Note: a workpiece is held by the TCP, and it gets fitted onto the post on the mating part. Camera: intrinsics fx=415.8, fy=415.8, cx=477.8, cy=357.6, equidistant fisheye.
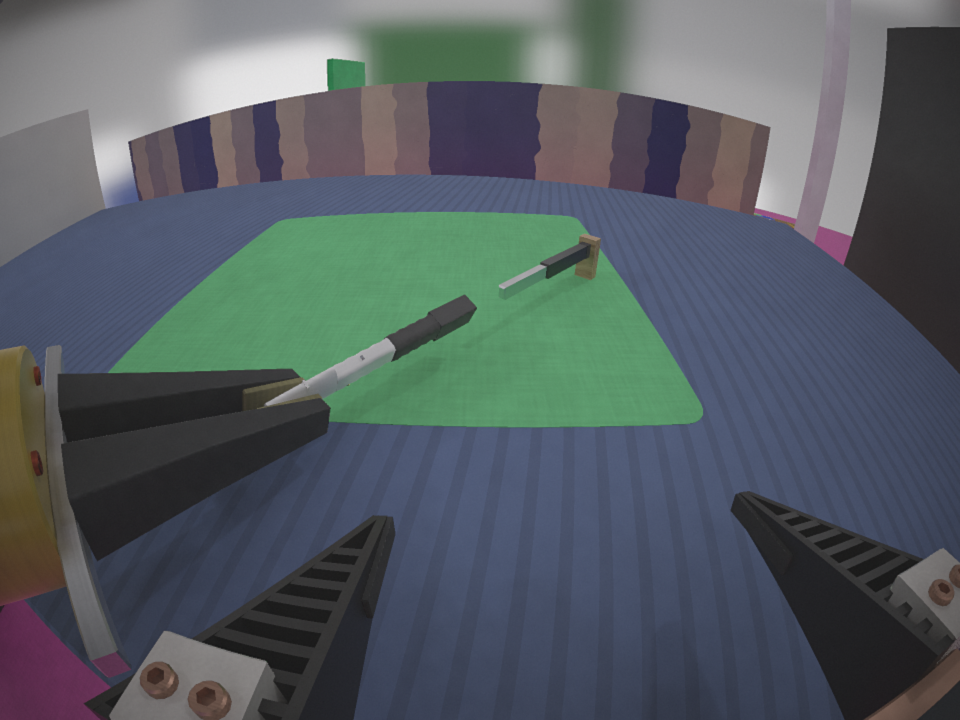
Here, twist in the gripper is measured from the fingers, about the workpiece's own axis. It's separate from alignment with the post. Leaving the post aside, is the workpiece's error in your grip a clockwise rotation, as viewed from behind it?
Yes

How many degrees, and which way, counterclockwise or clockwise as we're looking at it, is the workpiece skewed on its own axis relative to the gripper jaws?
24 degrees clockwise

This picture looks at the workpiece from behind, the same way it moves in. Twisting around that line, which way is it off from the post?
Clockwise.

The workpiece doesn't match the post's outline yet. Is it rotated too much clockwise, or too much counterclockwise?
It's rotated too much clockwise.

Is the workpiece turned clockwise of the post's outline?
Yes.

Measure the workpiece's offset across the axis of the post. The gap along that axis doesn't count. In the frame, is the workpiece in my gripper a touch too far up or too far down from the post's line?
up

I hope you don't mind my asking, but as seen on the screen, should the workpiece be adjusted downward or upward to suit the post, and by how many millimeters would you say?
Downward, 1.0 mm

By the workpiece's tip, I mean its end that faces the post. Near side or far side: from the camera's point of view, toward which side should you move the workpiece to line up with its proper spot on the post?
Near side

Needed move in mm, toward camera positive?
2.0 mm

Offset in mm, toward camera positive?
-2.0 mm
